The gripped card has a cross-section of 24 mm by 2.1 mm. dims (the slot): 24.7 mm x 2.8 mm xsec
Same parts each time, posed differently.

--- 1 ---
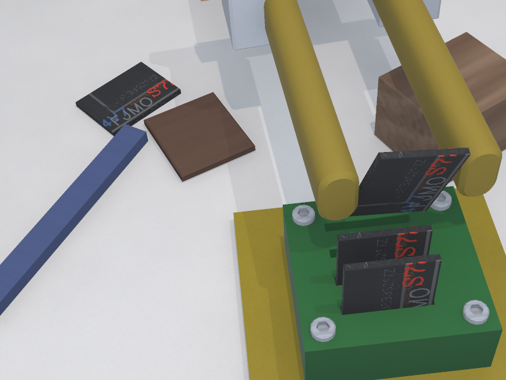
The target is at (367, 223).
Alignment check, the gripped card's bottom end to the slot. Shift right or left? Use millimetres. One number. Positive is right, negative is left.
-4.8
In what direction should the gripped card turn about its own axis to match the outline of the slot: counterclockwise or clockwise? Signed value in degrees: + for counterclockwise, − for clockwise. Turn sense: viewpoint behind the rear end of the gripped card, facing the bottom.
-4.5
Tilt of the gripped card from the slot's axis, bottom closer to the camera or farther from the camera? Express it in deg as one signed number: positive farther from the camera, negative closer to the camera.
+10.9
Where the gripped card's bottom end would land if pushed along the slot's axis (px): (384, 221)
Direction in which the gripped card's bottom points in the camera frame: [-0.16, 0.47, 0.87]
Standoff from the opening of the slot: 4.8 mm

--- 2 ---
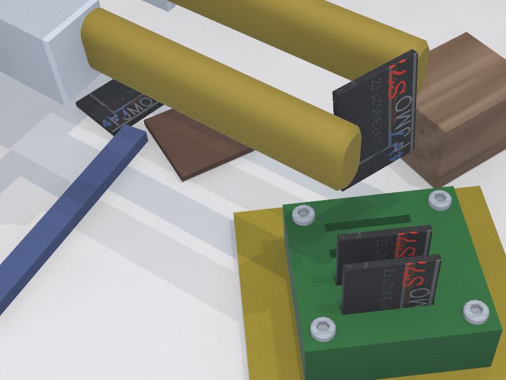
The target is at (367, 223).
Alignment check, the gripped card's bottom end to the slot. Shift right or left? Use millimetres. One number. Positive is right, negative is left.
-1.2
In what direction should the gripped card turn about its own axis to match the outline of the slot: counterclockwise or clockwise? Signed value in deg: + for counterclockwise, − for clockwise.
-28.6
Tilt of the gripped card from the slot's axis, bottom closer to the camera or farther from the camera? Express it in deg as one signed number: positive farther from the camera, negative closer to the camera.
-2.5
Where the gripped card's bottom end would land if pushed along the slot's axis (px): (371, 227)
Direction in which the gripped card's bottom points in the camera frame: [0.11, 0.69, 0.71]
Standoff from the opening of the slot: 24.8 mm

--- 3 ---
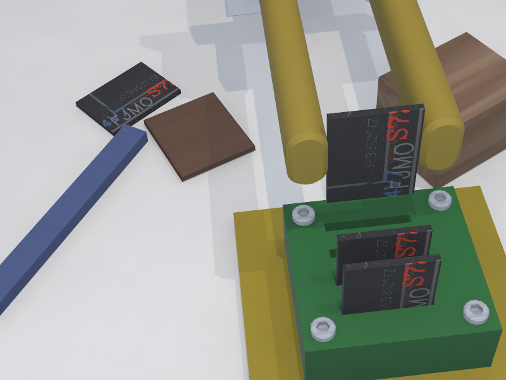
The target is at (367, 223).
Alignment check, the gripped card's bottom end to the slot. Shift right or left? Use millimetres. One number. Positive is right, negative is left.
0.0
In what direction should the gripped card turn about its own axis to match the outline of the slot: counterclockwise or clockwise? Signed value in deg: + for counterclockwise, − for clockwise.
0.0
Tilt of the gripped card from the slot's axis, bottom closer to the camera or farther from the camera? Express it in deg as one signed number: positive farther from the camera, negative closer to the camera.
0.0
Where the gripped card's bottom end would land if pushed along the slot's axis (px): (367, 223)
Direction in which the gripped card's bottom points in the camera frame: [0.06, 0.66, 0.75]
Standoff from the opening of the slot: 11.8 mm
